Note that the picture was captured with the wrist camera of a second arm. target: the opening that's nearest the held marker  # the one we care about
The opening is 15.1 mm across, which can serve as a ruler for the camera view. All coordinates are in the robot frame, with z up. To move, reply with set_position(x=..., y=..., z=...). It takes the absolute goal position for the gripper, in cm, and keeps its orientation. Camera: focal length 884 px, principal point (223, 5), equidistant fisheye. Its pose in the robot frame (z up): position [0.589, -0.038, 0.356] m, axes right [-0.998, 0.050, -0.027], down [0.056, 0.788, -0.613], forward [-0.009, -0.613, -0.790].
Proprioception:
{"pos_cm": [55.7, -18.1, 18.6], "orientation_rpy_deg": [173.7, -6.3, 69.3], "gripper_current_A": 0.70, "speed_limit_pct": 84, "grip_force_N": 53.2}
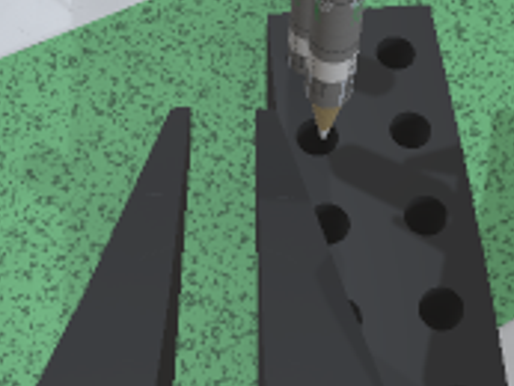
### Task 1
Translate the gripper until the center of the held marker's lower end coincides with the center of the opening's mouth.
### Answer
set_position(x=55.8, y=-18.6, z=17.7)
